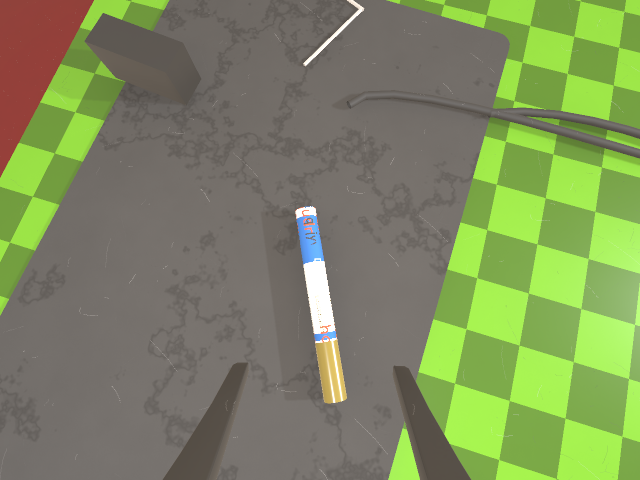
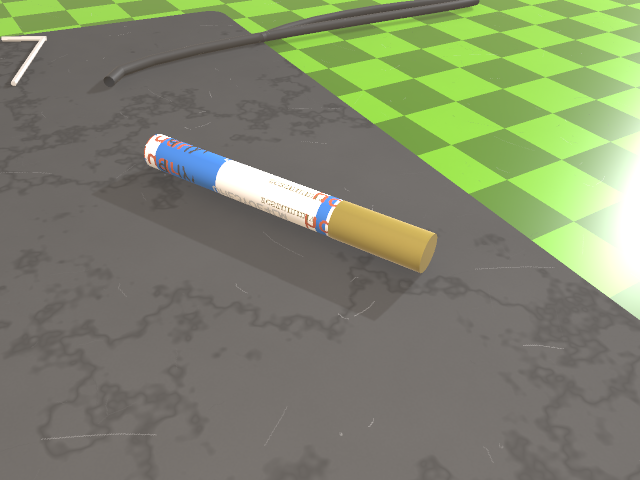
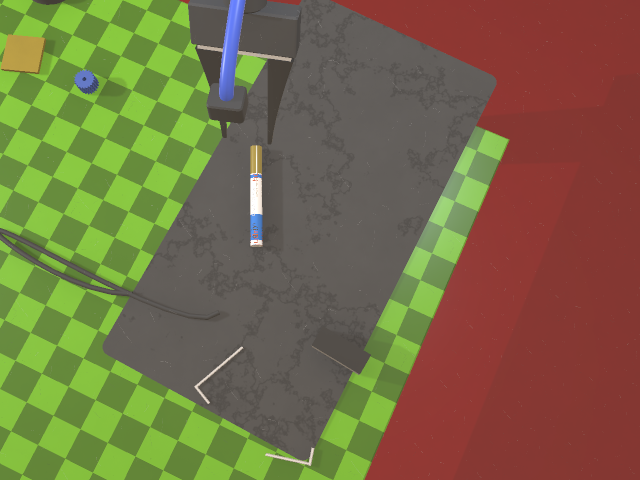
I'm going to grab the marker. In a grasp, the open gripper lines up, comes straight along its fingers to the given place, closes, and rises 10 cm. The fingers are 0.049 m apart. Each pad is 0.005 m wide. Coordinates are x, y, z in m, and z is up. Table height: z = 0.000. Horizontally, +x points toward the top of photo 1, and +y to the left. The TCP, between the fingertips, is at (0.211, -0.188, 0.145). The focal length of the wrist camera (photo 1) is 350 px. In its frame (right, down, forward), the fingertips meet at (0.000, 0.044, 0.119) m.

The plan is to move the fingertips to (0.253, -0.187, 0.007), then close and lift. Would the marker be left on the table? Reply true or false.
false
